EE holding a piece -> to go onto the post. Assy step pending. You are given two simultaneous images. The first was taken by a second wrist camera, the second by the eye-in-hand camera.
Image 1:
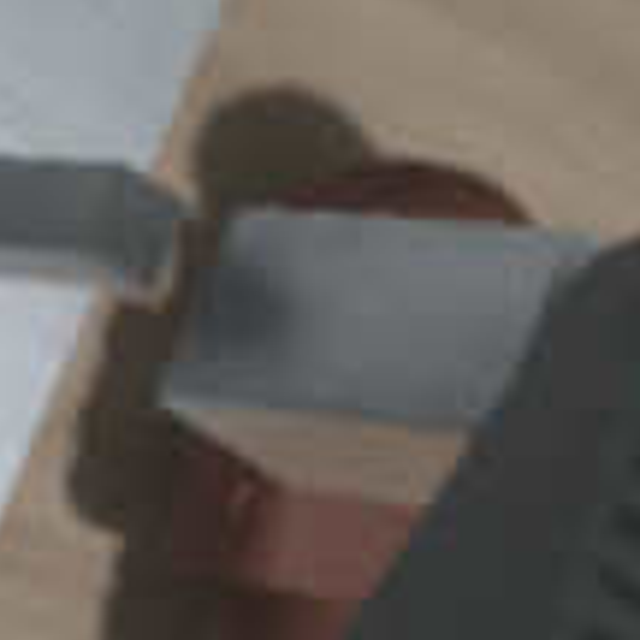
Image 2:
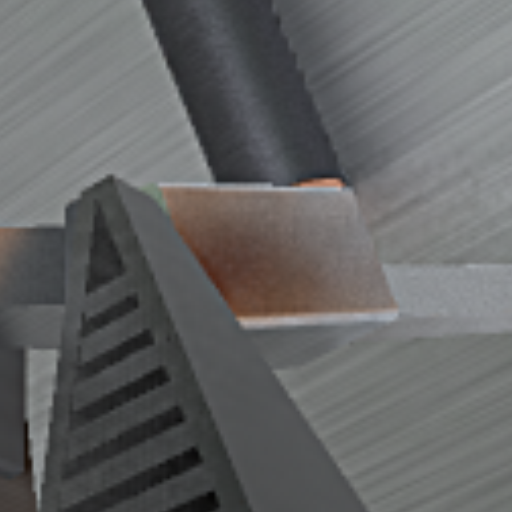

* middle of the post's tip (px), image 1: [141, 228]
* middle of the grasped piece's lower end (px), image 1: [267, 349]
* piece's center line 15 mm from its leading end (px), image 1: [471, 370]
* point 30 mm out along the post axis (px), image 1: [584, 261]
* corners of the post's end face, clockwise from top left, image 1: [124, 168], [189, 205], [158, 287], [92, 251]
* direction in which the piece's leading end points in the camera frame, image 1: [-0.75, -0.05, 0.66]
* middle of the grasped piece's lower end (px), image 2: [322, 278]
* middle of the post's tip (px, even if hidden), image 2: [222, 311]
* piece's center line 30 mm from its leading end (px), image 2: [66, 286]
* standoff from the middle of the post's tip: 0.2 mm
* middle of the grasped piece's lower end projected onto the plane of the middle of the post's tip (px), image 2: [324, 278]
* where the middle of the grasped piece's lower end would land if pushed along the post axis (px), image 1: [264, 349]
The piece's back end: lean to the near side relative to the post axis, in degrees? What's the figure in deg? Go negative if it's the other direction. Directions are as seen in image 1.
0.5
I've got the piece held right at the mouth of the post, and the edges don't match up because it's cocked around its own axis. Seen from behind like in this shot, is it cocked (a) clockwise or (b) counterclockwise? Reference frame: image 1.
a
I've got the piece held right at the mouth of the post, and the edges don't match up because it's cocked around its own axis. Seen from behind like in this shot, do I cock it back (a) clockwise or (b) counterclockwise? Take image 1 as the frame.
b
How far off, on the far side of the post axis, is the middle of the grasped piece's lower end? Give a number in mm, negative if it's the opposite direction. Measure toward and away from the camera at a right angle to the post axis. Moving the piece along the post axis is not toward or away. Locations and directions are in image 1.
8.6
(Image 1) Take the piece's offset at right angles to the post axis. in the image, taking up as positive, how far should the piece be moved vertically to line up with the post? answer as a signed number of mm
+5.5 mm
